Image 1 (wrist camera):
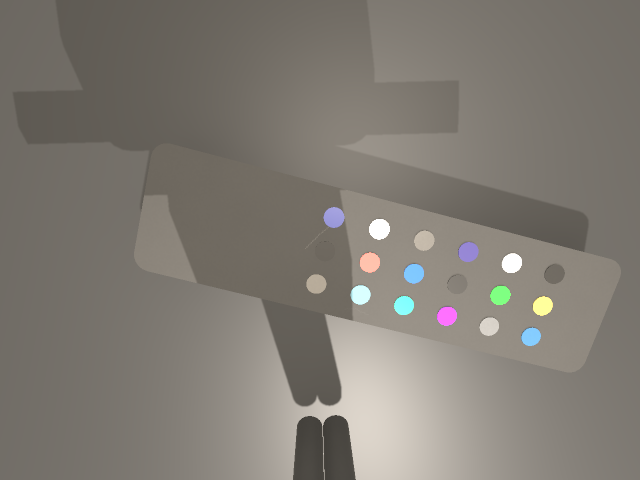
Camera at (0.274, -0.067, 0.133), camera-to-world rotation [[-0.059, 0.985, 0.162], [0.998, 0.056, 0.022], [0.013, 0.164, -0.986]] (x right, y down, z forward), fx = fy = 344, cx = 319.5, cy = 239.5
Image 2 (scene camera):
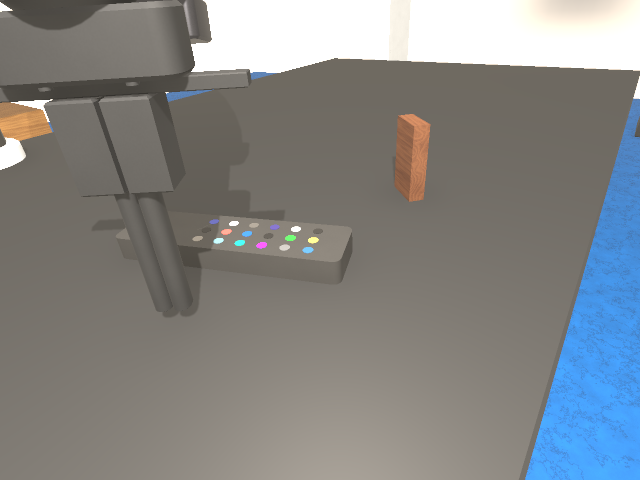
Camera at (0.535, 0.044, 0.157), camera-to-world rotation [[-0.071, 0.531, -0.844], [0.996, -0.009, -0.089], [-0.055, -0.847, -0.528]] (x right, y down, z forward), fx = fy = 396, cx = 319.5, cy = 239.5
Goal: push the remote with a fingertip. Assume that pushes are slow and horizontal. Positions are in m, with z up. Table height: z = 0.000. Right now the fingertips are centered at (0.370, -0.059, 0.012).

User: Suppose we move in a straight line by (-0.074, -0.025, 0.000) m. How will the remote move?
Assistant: It slides, and turns clockwise by about 15° (seen from above).

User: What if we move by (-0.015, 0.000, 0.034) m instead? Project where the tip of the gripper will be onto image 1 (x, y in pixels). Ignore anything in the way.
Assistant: (328, 468)
